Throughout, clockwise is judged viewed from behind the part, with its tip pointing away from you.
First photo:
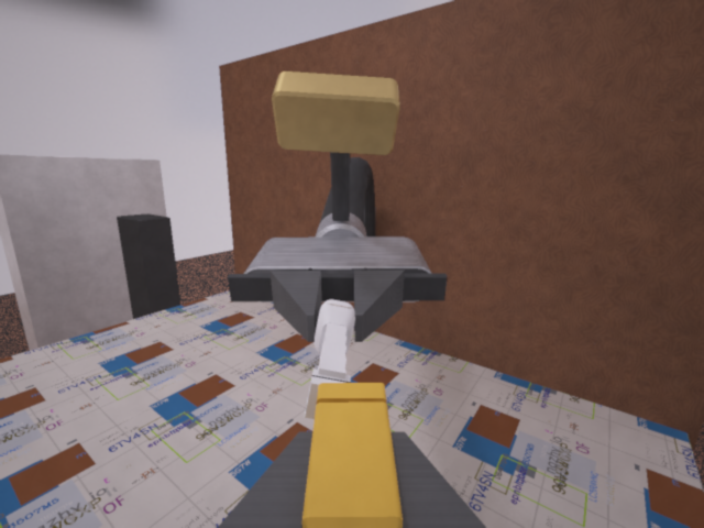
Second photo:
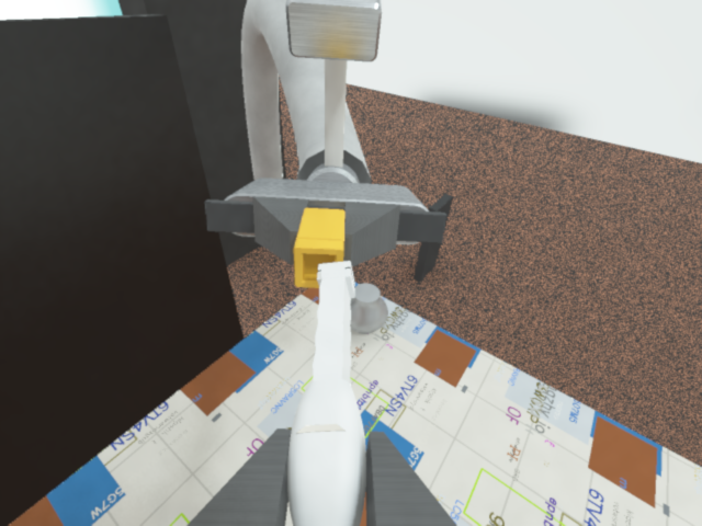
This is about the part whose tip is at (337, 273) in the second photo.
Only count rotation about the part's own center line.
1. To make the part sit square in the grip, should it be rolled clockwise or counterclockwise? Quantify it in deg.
12° clockwise

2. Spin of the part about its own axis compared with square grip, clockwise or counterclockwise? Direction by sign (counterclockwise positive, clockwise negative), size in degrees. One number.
12
